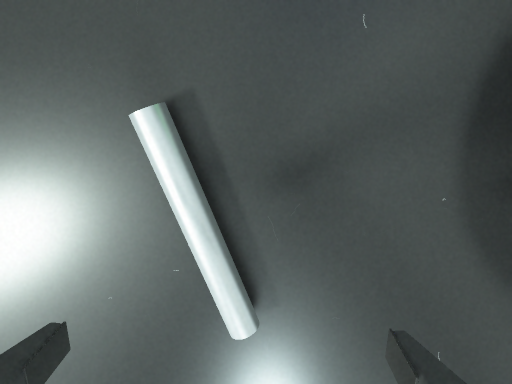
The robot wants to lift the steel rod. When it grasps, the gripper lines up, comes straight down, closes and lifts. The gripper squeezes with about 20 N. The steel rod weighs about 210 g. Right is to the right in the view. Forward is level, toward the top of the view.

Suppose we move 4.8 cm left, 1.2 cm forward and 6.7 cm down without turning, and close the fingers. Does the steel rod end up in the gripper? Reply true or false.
true

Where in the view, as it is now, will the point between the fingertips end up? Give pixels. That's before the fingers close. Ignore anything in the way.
(145, 225)

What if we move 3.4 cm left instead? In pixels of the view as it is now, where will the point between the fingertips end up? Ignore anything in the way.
(122, 337)

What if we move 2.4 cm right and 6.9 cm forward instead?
(312, 118)

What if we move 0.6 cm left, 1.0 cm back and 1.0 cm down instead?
(212, 342)

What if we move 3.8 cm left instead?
(107, 336)
